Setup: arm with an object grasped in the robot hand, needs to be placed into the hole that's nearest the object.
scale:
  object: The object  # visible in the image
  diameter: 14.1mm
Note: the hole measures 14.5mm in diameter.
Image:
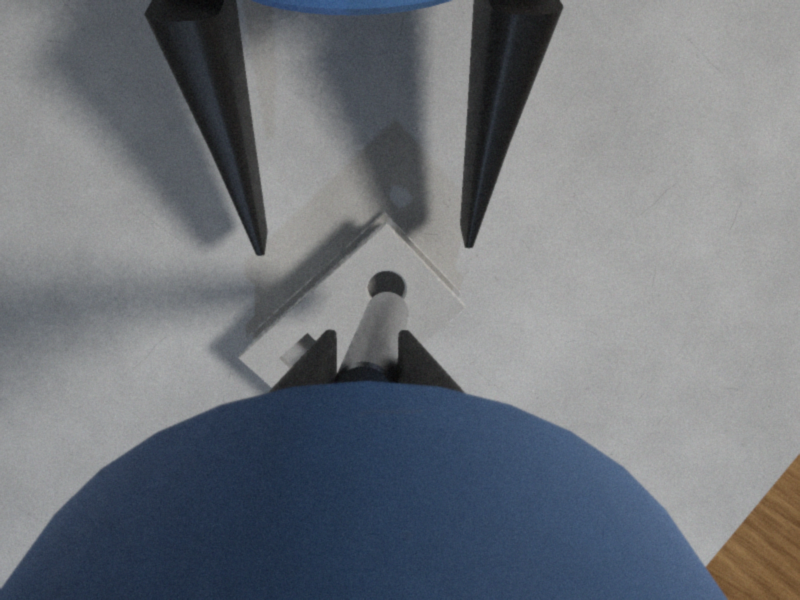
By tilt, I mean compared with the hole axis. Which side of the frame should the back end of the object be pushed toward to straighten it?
Right

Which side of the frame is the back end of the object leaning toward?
Left

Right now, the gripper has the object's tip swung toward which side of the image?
Right

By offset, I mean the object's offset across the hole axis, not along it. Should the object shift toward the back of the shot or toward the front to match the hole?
Toward the back

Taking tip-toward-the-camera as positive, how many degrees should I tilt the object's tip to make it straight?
9 degrees

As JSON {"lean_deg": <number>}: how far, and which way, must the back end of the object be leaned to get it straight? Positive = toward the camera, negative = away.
{"lean_deg": -9}
